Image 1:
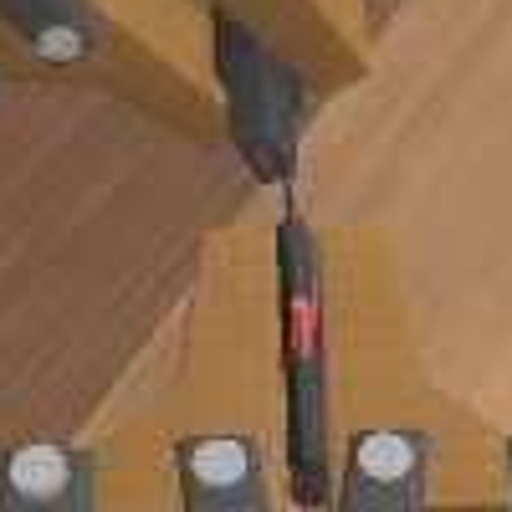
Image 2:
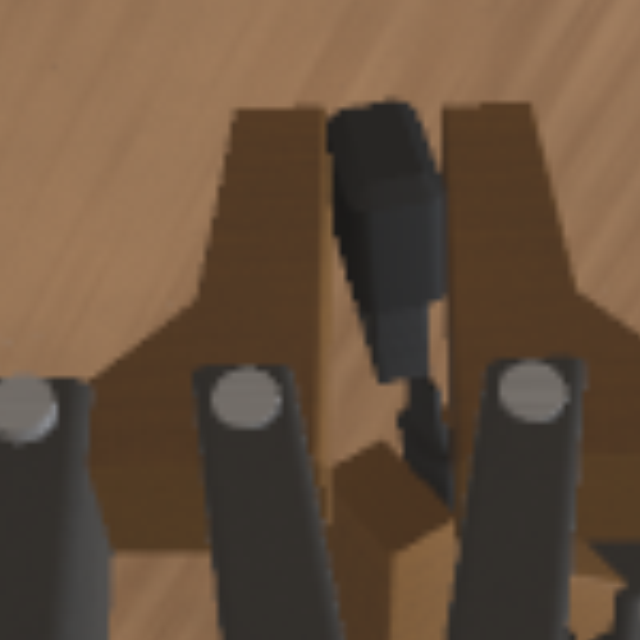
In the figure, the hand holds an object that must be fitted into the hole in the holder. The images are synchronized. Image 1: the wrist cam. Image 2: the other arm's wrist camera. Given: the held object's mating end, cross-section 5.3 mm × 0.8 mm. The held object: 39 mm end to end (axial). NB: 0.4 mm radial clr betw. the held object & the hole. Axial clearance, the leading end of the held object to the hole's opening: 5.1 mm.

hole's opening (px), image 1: [264, 158]
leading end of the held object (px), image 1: [288, 188]
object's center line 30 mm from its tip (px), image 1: [304, 408]
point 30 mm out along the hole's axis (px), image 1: [276, 384]
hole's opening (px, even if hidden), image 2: [392, 343]
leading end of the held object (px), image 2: [420, 372]
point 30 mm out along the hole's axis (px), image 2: [403, 541]
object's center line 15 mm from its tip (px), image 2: [433, 481]
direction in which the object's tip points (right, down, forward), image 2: [-0.07, -0.77, -0.63]
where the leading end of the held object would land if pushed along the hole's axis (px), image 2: [419, 335]
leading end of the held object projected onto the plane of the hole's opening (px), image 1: [285, 154]

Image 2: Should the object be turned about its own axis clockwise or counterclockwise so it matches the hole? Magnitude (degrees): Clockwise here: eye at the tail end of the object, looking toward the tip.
Can't tell exactly from this view: somewhere between 3° clockwise and 29° counterclockwise. A closer look or another angle would help.

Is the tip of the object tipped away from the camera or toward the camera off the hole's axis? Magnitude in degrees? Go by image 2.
away, 4°

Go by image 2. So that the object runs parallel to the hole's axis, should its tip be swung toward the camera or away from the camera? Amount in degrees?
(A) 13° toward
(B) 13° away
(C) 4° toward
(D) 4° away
C

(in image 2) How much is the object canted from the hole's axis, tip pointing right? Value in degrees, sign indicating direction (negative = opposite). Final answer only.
-3

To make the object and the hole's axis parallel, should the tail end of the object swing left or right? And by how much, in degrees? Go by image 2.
left, 3°

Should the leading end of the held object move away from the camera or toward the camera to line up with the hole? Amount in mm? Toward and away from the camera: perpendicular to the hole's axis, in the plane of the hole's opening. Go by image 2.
toward, 0.8 mm

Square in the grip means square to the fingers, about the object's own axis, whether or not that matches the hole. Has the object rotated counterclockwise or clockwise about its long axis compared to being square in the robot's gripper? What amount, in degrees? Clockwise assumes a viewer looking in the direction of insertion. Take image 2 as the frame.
Can't tell exactly from this view: somewhere between 15° clockwise and 17° counterclockwise. I'd look again from closer, or from another side.

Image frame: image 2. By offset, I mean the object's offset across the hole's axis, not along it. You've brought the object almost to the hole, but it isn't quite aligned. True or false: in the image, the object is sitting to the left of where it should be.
False
